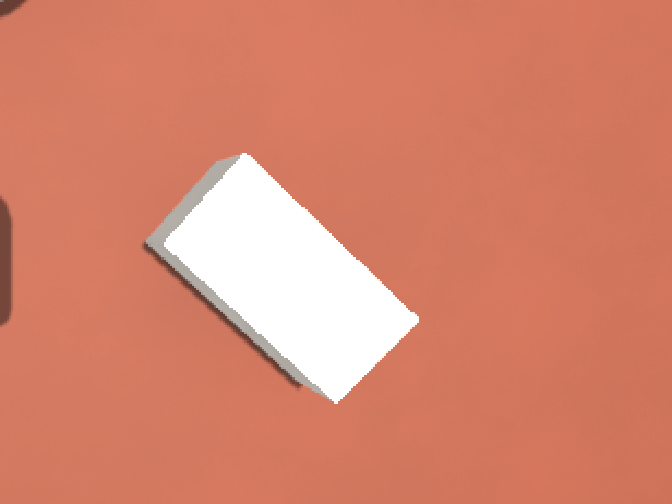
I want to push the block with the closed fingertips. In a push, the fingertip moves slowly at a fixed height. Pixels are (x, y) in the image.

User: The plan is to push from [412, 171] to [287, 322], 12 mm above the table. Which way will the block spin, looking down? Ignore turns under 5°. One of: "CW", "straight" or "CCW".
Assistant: CW
